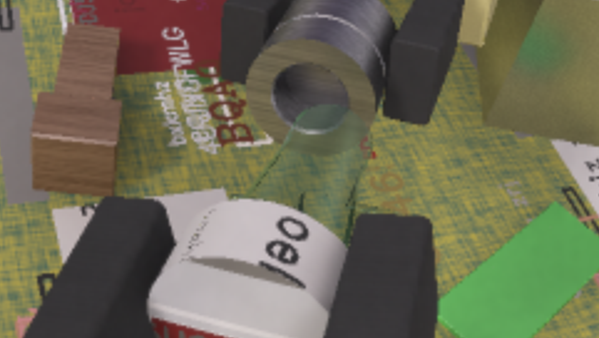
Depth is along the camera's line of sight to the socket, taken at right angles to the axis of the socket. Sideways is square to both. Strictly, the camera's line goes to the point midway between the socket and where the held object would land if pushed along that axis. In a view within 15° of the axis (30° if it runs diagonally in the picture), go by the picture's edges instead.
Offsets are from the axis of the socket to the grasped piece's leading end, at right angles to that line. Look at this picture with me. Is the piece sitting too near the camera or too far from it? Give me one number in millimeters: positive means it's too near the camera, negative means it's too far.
+8 mm
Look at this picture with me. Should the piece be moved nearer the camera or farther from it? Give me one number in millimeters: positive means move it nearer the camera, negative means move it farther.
-8 mm
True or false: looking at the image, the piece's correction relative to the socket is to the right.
False
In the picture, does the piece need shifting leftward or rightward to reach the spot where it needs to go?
It needs shifting leftward.
